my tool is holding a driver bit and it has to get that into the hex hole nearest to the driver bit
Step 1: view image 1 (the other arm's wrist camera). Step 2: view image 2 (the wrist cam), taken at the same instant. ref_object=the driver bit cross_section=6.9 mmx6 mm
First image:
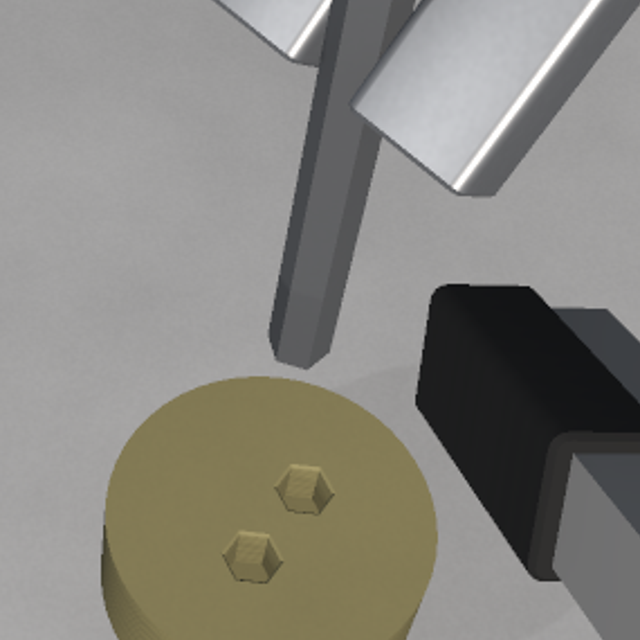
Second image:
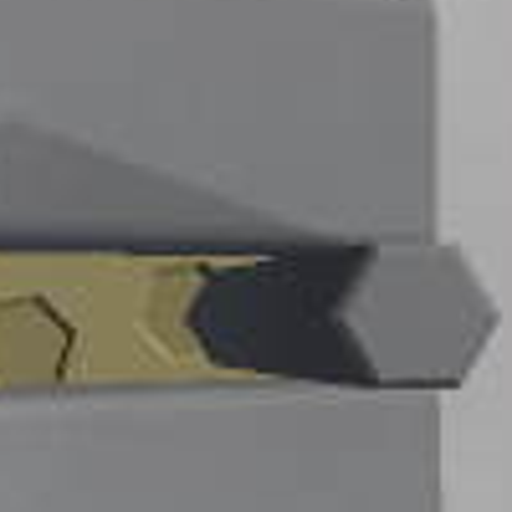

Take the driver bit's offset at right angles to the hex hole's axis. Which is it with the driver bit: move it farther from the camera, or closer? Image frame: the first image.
Move it closer to the camera, 0.9 mm.
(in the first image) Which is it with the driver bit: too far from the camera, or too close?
Too far from the camera, 0.9 mm.
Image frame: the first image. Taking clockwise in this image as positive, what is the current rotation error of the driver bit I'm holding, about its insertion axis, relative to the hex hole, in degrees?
+11.9°
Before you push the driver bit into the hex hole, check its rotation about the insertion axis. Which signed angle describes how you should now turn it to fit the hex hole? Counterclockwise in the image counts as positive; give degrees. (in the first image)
+11.9°
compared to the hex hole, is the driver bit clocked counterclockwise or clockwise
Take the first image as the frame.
clockwise
